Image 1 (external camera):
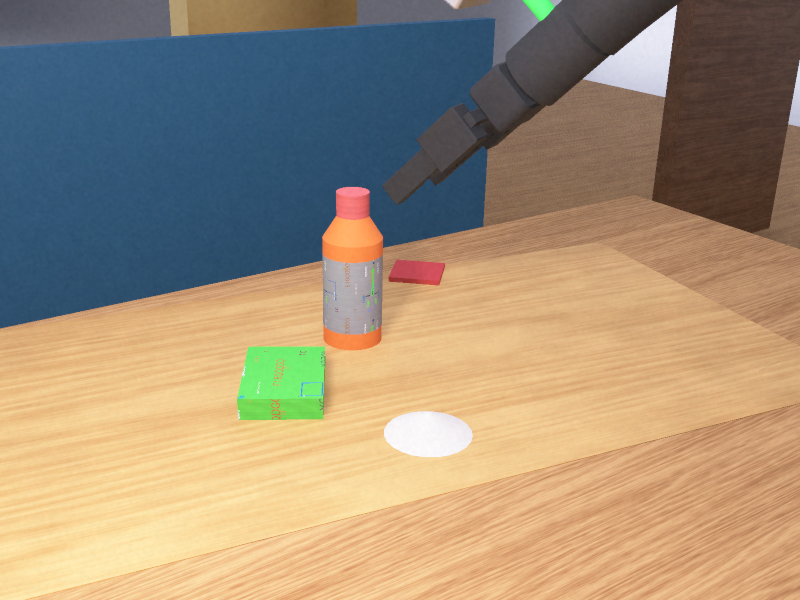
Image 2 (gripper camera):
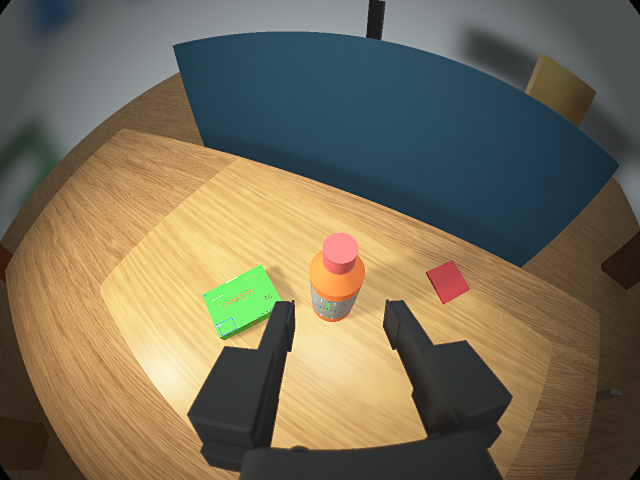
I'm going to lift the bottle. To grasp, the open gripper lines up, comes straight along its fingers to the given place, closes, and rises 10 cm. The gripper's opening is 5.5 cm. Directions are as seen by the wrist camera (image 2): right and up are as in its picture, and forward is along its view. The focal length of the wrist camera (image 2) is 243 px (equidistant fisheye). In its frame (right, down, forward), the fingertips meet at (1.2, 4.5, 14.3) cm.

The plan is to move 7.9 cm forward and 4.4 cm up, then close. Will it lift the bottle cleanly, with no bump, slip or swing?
Yes.

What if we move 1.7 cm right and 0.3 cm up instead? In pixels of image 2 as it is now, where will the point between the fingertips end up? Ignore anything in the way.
(368, 308)

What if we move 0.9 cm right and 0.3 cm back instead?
(356, 315)

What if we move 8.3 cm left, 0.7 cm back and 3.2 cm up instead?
(204, 262)

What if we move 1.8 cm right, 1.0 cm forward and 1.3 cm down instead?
(365, 327)
